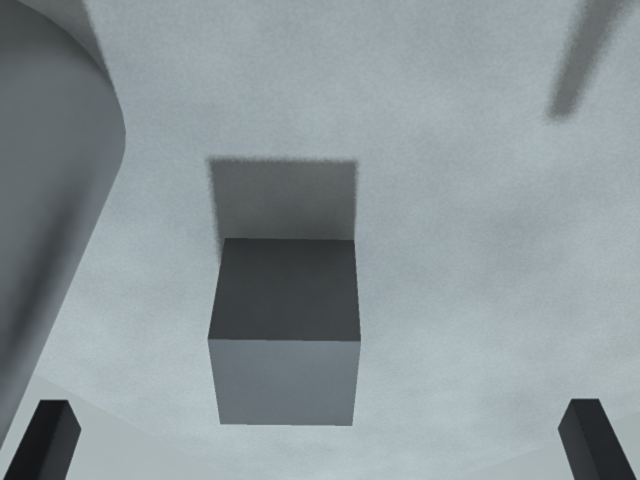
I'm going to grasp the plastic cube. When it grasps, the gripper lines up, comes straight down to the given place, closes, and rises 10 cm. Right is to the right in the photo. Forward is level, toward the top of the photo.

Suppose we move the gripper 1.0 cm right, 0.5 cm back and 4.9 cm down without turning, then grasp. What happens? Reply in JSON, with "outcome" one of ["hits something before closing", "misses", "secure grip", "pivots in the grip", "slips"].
{"outcome": "secure grip"}

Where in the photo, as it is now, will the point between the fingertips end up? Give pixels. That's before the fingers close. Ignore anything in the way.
[356, 270]
